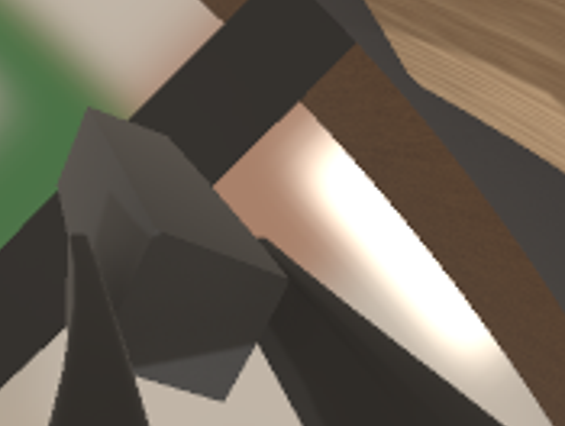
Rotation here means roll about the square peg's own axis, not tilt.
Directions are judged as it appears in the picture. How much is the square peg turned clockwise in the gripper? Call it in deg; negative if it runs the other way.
19.1
